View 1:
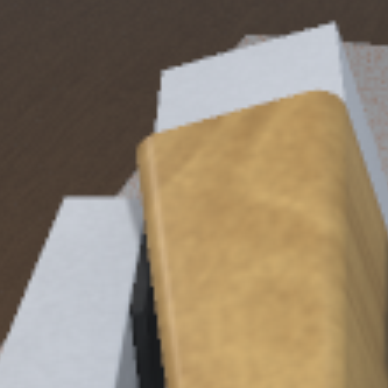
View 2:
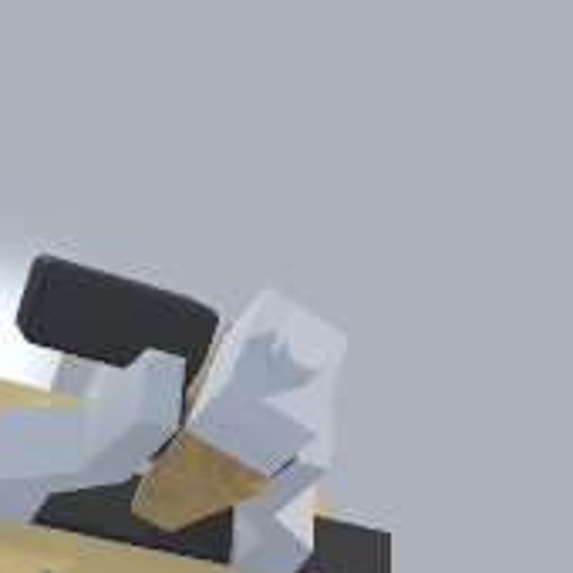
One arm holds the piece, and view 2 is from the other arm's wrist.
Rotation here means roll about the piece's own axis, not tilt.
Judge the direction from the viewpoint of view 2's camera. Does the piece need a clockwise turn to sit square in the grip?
No
